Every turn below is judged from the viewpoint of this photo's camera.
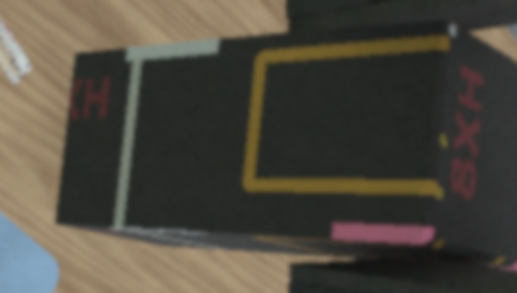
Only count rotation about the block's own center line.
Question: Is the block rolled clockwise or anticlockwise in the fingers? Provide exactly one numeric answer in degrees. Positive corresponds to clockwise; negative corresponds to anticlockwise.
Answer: 11
